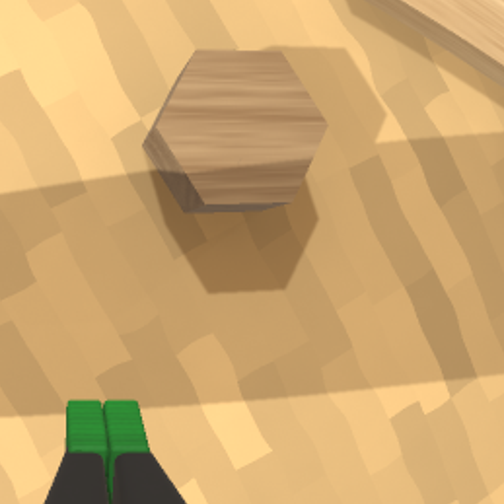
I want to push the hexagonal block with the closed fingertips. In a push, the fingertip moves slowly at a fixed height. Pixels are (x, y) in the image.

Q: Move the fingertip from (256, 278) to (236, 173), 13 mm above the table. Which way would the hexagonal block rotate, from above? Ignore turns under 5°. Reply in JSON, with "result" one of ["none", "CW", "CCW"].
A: {"result": "none"}
